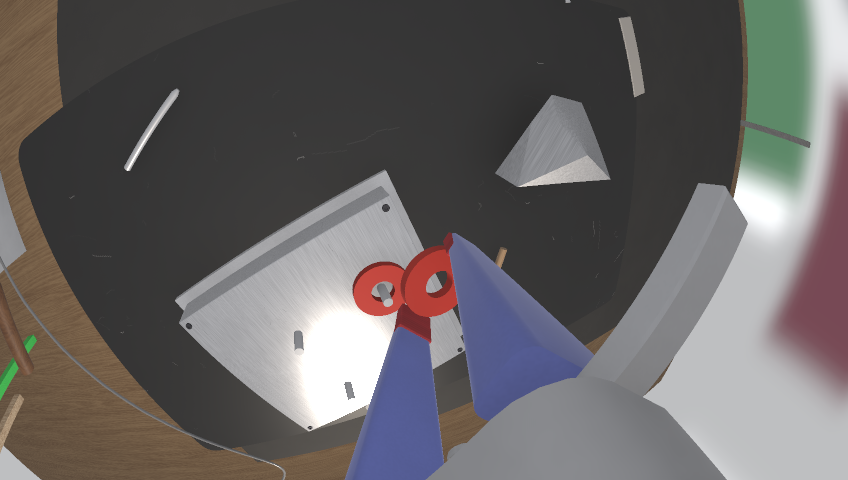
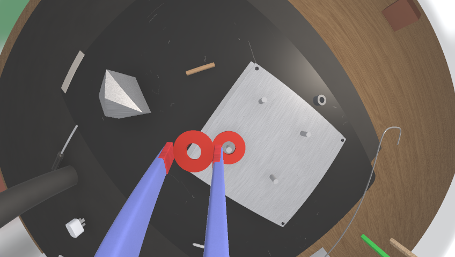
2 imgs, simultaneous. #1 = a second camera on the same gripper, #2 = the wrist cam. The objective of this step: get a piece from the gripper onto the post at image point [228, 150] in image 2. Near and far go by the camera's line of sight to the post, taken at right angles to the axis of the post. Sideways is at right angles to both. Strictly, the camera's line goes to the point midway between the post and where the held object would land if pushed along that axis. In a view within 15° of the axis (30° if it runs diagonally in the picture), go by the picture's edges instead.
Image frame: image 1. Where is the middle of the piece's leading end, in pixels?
[434, 279]
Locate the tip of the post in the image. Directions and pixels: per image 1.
[388, 302]
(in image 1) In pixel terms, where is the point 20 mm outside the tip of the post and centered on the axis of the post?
[397, 322]
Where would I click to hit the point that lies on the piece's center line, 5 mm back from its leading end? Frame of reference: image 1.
[439, 284]
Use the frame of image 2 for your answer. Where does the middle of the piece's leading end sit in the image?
[194, 151]
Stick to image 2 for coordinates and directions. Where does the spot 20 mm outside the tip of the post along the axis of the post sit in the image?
[229, 153]
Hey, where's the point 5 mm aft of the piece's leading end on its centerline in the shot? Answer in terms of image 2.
[192, 151]
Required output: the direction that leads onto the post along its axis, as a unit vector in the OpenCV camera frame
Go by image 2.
[-0.02, -0.05, 1.00]
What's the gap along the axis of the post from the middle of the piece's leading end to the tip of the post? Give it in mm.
23.7 mm
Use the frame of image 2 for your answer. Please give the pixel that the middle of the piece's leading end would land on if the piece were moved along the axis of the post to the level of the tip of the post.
[198, 146]
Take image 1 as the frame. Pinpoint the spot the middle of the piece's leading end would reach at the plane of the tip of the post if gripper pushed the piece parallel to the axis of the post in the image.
[419, 259]
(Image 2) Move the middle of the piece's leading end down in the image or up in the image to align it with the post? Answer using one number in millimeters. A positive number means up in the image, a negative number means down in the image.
-3.2
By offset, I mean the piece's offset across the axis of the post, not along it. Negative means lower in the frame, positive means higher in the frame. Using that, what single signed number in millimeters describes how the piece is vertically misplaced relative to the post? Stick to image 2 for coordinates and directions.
+3.2 mm
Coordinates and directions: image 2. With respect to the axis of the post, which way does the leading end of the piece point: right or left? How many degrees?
Right, 5 deg
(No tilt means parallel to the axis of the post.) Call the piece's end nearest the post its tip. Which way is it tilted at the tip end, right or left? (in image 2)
right
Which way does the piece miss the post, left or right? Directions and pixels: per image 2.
left
